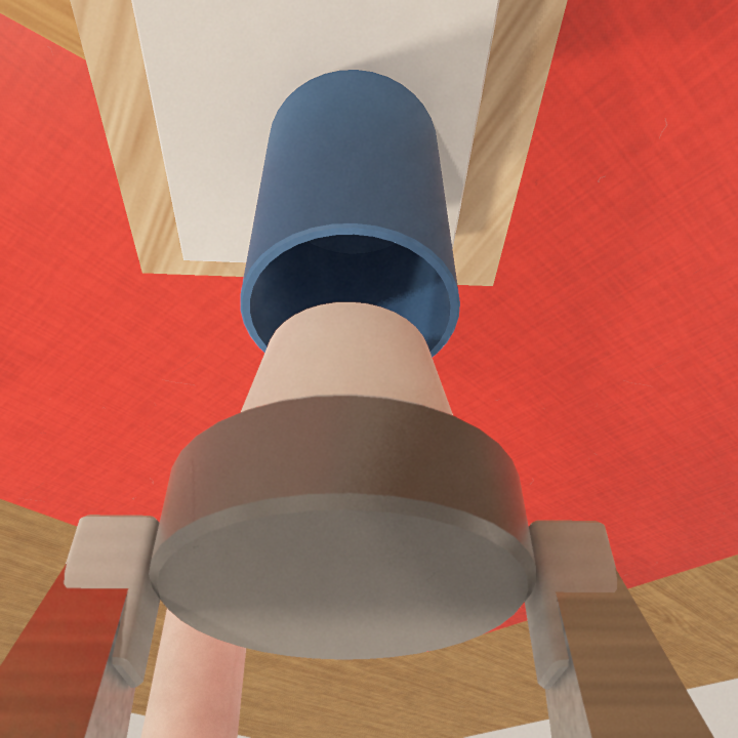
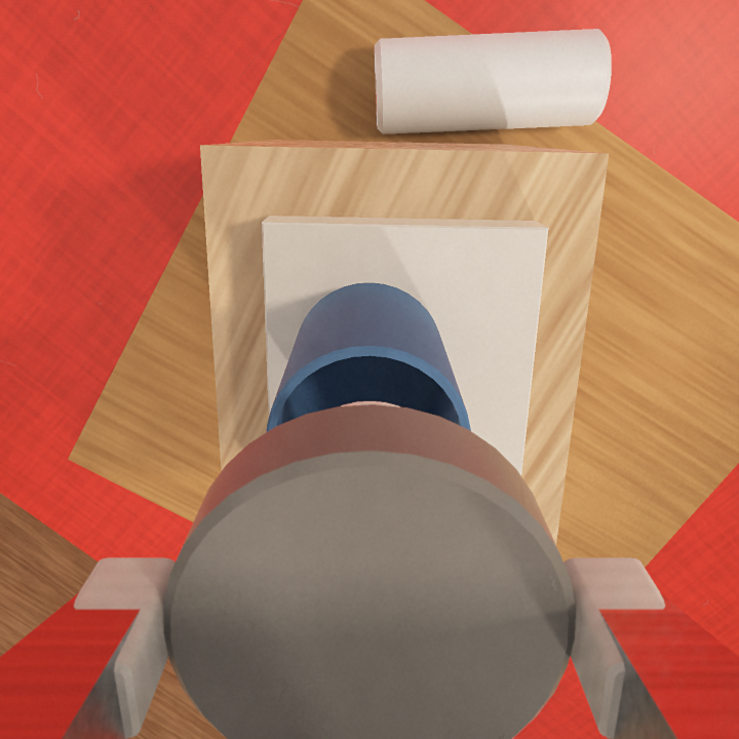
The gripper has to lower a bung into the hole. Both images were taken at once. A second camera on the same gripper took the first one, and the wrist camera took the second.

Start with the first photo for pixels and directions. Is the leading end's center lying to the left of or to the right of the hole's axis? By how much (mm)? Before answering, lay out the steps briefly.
Leading end at [348, 361], hole at [350, 315]
Gap along the axis ≈ 9.2 mm
Pushed straight in, it lands at [349, 315]
Its miss has a component of 1.1 px to the left
Scale that way ≈ 6.75 px/mm
Offset = 1.1 / 6.75 = 0.2 mm
Final answer: Left, 0.2 mm
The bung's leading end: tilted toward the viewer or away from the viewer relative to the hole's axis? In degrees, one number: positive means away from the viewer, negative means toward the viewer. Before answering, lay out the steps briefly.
If it were straight, the bung would be seen about 48° from end-on
It's seen about 48° from end-on
Its rear end leans 48 - 48 = 0°
Final answer: 0
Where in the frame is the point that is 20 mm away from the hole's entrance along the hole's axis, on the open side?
[348, 424]
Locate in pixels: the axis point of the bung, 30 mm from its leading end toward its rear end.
[344, 566]
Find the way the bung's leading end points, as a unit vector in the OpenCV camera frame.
[-0.01, -0.75, 0.66]
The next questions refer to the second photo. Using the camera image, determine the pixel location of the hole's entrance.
[368, 444]
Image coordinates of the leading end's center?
[369, 472]
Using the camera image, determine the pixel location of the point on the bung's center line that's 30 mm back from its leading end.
[369, 616]
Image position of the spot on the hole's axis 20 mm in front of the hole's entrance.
[368, 513]
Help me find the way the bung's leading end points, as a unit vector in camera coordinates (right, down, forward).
[0.00, -0.34, 0.94]
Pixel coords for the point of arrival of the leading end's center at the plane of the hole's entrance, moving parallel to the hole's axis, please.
[369, 444]
